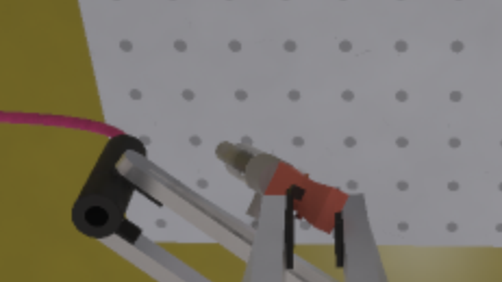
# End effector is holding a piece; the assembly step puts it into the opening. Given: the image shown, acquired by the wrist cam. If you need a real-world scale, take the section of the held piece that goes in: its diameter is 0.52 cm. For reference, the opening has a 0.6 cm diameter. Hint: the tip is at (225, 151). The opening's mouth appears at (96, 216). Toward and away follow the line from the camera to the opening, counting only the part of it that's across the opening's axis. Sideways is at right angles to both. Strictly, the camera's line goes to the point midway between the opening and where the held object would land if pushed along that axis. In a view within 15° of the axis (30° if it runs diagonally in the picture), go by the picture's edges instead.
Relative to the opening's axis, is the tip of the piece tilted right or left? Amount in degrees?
Left, 14°
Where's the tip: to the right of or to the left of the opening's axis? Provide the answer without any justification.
Right
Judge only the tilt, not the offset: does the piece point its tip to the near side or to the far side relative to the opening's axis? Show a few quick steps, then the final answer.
Tip at (225, 151)
50 mm back along its center line: (290, 187)
If it were straight, that would be at (211, 232)
The difference has a component of 60.1 px to the near side
At about 4.48 px/mm, that's 60.1 / 4.48 = 13.4 mm
Its rear end leans asin(13.4 / 50) = 16° that way, so its tip points to the far side
Answer: Far side
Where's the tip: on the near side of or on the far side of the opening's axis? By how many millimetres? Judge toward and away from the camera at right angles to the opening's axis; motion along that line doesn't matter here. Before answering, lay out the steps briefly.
Tip at (225, 151), opening at (96, 216)
Gap along the axis ≈ 1.8 mm
Pushed straight in, it lands at (225, 149)
Its miss has a component of 102.8 px to the near side
Scale that way ≈ 3.55 px/mm
Offset = 102.8 / 3.55 = 29.0 mm
Answer: Near side, 29.0 mm
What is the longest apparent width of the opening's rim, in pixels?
24 px
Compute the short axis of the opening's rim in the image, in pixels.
21 px
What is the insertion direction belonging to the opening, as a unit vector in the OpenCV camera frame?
[-0.11, -0.38, 0.92]
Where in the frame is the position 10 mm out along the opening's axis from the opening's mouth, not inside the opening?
(89, 232)
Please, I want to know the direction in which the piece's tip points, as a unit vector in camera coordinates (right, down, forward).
[-0.43, -0.19, 0.88]
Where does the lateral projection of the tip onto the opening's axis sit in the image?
(95, 219)
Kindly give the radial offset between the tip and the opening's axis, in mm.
38.7 mm
